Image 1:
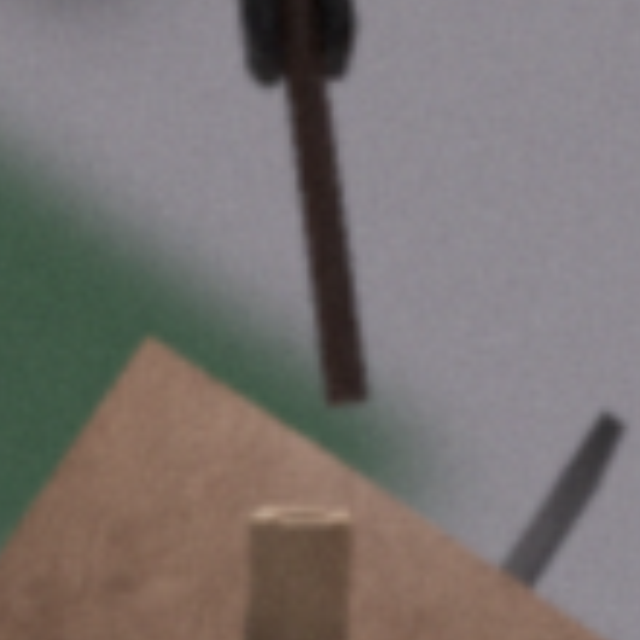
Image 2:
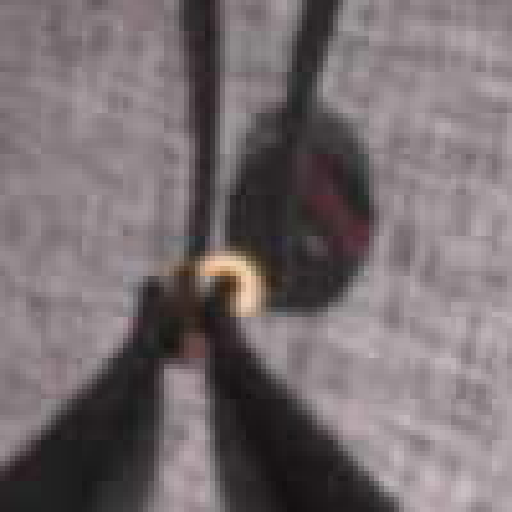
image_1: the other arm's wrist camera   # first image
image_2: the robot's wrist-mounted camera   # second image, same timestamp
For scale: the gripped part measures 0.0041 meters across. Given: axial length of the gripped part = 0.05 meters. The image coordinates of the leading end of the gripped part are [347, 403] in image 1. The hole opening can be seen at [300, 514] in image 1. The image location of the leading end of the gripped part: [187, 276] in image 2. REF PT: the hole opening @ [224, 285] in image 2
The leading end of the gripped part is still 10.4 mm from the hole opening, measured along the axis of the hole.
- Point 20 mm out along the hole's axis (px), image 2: [207, 290]
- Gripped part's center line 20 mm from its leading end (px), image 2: [186, 299]
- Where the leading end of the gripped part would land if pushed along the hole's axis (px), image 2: [196, 275]
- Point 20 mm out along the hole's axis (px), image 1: [304, 297]
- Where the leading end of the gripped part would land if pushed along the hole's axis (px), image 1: [345, 516]
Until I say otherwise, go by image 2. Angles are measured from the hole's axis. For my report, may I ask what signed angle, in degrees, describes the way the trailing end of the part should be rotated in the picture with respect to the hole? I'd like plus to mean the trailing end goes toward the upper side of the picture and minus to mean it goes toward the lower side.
+6.6°
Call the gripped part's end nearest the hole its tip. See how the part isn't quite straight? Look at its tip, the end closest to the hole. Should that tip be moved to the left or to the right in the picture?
Right
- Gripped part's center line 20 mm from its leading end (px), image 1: [320, 190]
